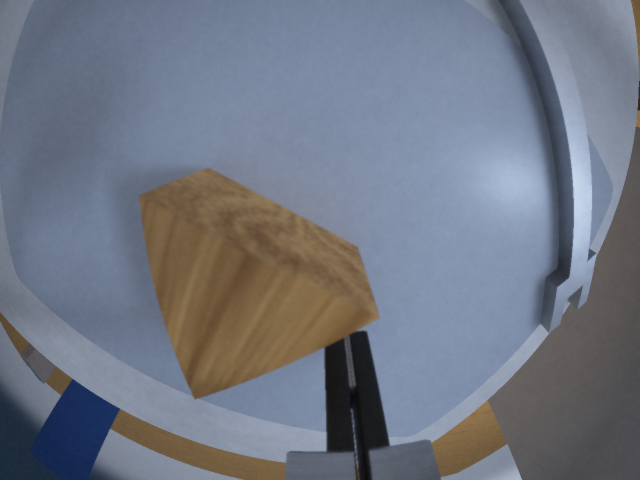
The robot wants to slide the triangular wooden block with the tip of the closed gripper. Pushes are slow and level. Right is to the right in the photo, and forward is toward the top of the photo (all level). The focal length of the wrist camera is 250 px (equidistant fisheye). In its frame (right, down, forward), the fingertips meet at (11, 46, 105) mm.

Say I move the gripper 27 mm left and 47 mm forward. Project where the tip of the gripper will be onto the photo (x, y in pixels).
(274, 250)

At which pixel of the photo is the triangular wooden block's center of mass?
(242, 289)

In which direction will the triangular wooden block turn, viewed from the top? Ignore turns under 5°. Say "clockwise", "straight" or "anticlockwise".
anticlockwise

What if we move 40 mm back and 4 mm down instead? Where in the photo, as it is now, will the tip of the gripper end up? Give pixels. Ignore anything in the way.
(339, 382)

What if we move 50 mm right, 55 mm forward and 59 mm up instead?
(592, 327)
